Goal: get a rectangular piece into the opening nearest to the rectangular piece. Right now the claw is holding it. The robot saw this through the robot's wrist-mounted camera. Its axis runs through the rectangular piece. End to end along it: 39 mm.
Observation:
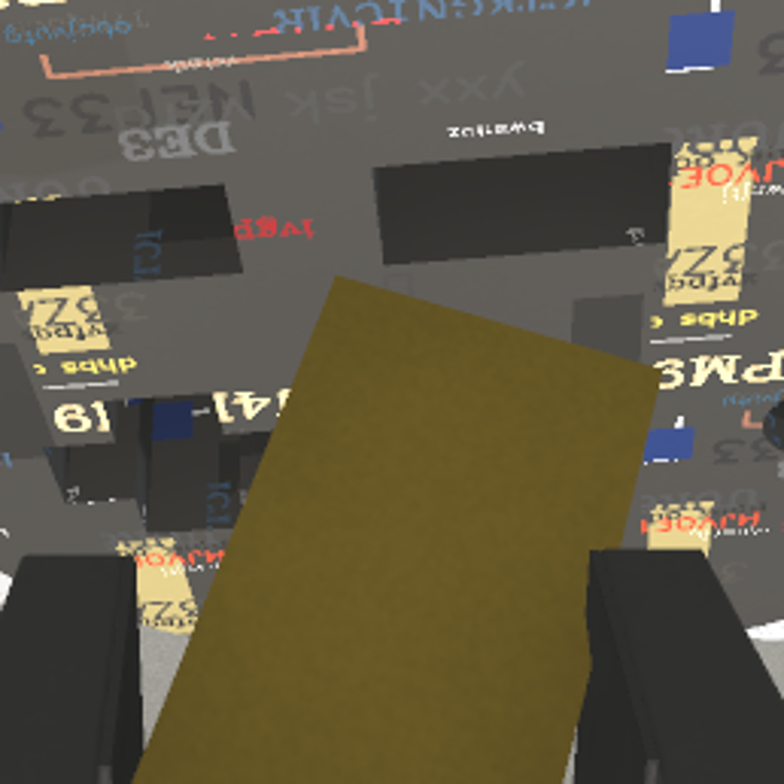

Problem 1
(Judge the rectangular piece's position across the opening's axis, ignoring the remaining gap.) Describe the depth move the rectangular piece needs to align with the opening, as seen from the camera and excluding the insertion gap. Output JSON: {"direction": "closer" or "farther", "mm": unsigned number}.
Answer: {"direction": "farther", "mm": 5.8}
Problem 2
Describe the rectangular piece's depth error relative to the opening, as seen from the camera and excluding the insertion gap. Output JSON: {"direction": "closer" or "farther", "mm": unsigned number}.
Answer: {"direction": "closer", "mm": 5.8}
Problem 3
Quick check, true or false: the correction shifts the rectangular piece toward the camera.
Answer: False
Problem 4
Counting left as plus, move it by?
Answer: -4.1 mm
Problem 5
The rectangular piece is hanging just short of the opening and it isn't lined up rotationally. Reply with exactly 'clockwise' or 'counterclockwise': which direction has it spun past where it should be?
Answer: clockwise
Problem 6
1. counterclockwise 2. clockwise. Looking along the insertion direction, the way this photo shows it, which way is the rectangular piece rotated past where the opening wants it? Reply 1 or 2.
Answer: 2
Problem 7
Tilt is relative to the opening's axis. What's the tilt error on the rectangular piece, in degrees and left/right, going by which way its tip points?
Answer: 21° right
